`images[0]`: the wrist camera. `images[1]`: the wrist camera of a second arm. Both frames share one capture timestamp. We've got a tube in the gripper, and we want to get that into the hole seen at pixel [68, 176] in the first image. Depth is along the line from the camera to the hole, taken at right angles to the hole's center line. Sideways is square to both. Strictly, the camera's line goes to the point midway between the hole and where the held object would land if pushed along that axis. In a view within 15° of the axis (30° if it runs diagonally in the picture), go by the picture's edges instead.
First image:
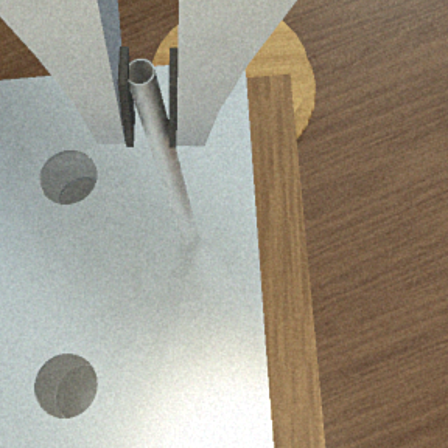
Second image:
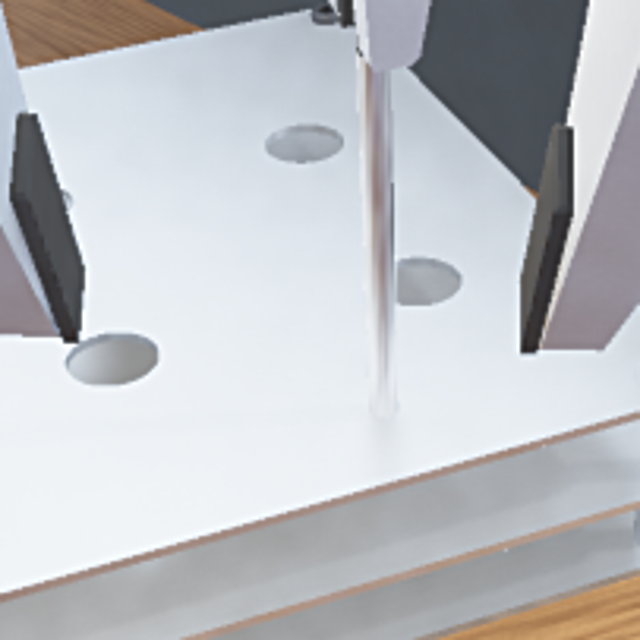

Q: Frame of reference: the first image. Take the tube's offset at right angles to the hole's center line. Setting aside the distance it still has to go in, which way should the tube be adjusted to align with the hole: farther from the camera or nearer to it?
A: Farther
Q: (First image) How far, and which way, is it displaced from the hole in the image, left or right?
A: 18.6 mm right
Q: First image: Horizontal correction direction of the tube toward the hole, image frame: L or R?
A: L
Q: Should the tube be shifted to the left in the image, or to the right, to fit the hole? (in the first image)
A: It should be shifted to the left.
